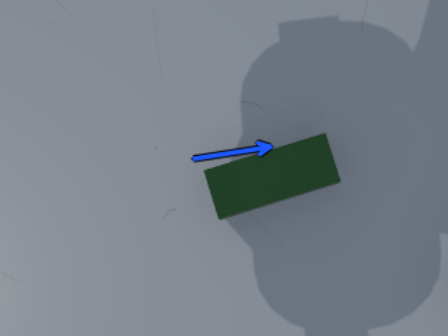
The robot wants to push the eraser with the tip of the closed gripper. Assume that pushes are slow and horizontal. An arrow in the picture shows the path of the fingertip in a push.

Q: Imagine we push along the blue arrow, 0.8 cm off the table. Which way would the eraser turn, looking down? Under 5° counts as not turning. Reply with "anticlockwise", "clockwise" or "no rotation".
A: no rotation
